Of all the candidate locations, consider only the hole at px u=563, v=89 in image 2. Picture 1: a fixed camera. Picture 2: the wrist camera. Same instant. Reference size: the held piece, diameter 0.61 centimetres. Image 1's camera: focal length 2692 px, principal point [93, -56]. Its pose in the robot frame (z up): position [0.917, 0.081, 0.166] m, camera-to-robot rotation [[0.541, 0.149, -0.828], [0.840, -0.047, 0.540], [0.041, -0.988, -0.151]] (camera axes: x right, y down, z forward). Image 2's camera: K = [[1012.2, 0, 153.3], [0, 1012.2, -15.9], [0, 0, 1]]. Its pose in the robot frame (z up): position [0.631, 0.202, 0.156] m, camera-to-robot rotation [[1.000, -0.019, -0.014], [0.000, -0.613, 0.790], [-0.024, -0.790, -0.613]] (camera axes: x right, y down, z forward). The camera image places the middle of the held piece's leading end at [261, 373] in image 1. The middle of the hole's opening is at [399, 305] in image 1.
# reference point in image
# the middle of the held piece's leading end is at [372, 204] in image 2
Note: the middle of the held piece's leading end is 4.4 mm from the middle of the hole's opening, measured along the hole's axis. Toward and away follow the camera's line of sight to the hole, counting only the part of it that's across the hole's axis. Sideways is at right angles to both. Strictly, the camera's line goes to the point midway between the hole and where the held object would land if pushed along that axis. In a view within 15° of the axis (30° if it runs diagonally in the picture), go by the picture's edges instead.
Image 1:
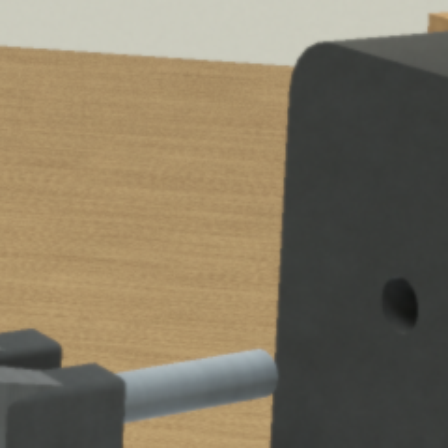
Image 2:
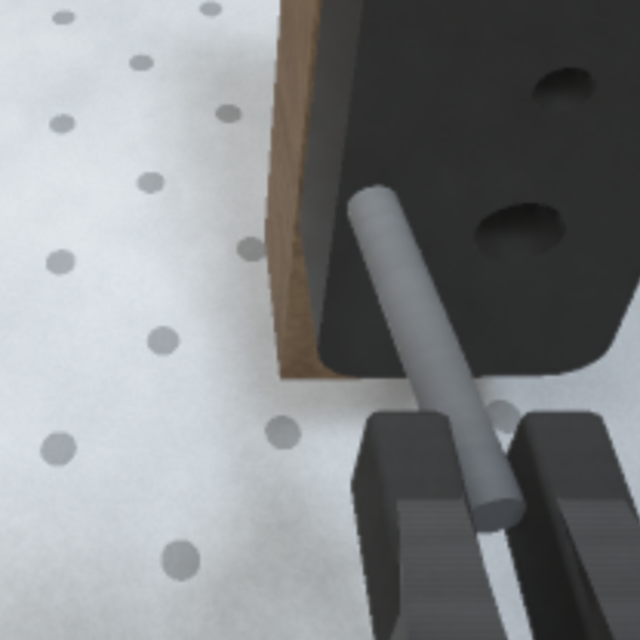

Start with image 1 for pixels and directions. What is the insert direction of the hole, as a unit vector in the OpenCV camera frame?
[0.84, -0.05, 0.54]
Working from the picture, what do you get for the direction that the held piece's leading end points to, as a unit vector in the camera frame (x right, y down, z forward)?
[0.77, -0.03, 0.64]
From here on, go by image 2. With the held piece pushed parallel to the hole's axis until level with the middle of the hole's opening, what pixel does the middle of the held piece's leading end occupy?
[365, 176]
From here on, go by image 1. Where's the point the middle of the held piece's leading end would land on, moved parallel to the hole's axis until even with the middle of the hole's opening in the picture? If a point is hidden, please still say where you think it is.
[289, 368]
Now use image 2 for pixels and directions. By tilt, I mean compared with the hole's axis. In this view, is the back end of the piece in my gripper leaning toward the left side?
No
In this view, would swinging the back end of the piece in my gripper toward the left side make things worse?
No
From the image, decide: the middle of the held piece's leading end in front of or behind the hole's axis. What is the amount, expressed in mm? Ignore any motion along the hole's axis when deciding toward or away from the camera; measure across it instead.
5 mm behind
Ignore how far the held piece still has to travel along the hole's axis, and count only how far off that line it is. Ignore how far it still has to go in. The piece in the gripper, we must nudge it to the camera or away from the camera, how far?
To the camera, 5 mm.
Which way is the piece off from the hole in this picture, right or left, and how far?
Left, 25 mm
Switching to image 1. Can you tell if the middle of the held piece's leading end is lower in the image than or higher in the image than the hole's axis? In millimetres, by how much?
6 mm lower
